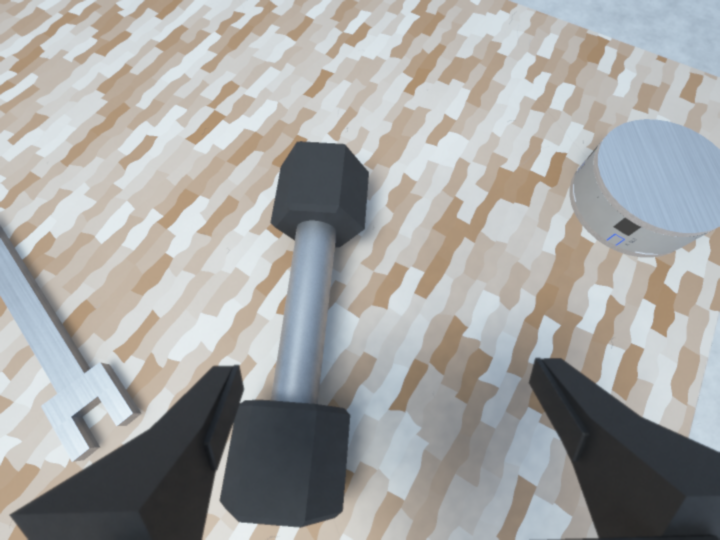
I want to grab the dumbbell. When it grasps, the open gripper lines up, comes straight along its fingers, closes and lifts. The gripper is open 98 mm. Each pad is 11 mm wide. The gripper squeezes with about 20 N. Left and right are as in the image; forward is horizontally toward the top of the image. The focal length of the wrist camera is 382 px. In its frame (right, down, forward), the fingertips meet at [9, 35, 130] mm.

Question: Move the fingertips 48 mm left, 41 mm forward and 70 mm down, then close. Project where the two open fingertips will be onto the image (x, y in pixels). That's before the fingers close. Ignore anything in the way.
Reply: [198, 314] and [377, 311]

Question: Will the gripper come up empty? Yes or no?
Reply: Yes

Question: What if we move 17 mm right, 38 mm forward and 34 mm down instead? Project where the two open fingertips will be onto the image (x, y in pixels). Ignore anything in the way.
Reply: [310, 299] and [522, 294]

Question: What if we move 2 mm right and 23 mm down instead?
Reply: [263, 383] and [511, 377]

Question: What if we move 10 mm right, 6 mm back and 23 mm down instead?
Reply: [284, 398] and [535, 392]
